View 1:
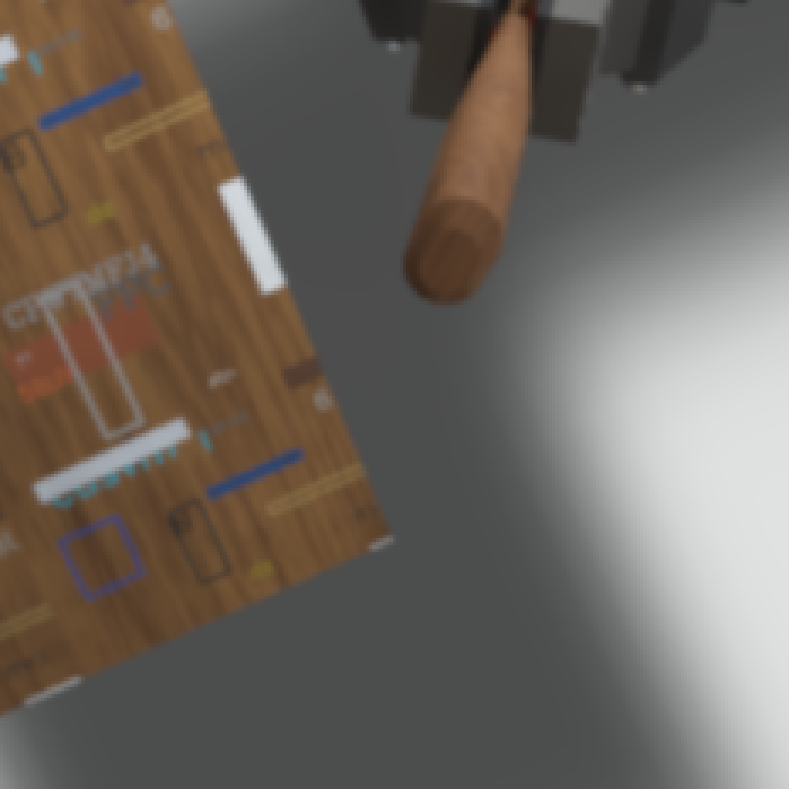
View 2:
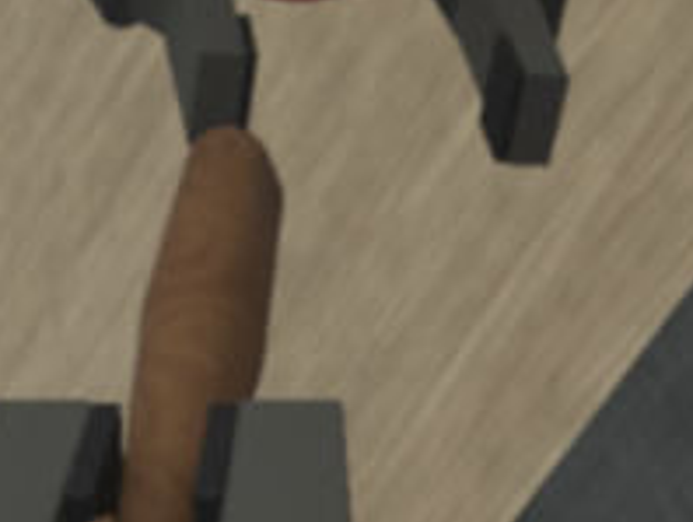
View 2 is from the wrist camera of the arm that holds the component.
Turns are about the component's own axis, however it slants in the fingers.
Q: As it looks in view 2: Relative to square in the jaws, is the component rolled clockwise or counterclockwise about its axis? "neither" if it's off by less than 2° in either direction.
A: counterclockwise

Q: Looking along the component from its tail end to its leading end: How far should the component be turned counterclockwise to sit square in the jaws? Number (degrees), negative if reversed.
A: -20

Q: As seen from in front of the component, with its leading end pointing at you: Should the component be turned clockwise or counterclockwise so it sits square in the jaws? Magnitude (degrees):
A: 20° counterclockwise
